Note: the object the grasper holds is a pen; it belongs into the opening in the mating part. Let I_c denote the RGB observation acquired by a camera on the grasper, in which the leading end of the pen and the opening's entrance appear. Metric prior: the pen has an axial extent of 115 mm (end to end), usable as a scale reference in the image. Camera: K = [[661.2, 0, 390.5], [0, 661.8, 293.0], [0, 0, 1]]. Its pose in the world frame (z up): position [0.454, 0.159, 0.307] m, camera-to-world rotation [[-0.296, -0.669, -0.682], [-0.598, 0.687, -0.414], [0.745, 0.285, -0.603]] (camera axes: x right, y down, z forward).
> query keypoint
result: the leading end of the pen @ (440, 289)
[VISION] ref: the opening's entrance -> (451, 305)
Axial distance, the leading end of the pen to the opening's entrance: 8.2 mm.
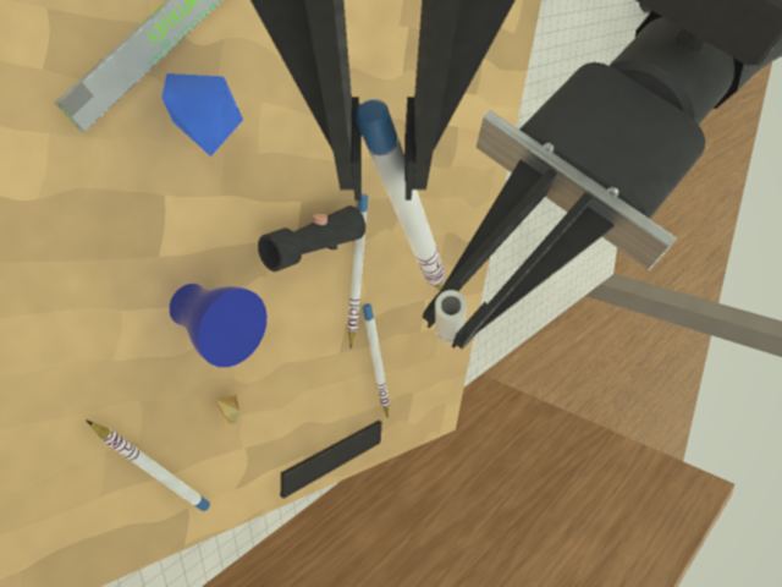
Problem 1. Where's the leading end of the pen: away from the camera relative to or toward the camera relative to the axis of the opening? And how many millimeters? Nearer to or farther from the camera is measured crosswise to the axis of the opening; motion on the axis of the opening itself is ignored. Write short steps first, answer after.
Leading end at (440, 289), opening at (451, 305)
Gap along the axis ≈ 8.2 mm
Pushed straight in, it lands at (440, 296)
Its miss has a component of 8.6 px away from the camera
Scale that way ≈ 2.56 px/mm
Offset = 8.6 / 2.56 = 3.4 mm
Answer: 3.4 mm away

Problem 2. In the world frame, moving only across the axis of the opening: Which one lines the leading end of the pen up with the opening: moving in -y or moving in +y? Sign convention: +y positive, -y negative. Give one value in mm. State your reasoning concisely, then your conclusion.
Move right ≈ 4.1 mm, along [-0.26, -0.53, 0.80]
Move away from the camera ≈ -3.3 mm, along [0.42, -0.81, -0.40]
y: 4.1 × -0.53 + -3.3 × -0.81 = 0.5 mm
Answer: 0.5

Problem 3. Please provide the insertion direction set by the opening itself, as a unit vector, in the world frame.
[-0.87, -0.24, -0.44]

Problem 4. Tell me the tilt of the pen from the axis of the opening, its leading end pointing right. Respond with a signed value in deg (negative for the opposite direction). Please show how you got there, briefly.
Leading end at (440, 289)
50 mm back along its center line: (419, 236)
If it were straight, that would be at (441, 239)
The difference has a component of 21.8 px left
At about 3.42 px/mm, that's 21.8 / 3.42 = 6.4 mm
Its back end leans asin(6.4 / 50) = 7° that way, so its leading end points right
Answer: 7

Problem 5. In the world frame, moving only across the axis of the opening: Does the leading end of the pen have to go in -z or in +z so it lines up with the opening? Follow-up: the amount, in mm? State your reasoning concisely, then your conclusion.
Move right ≈ 4.1 mm, along [-0.26, -0.53, 0.80]
Move away from the camera ≈ -3.3 mm, along [0.42, -0.81, -0.40]
z: 4.1 × 0.8 + -3.3 × -0.4 = 4.6 mm
Answer: 4.6 mm +z

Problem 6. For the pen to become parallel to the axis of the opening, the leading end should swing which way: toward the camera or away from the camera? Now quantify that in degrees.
1 deg away

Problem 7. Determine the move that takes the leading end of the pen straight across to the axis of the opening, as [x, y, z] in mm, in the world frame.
[-2.5, 0.5, 4.6]

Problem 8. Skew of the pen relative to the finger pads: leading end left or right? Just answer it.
right

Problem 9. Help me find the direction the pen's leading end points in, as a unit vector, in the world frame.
[-0.90, -0.29, -0.33]

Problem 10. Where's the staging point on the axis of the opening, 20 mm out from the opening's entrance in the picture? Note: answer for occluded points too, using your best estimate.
(452, 289)
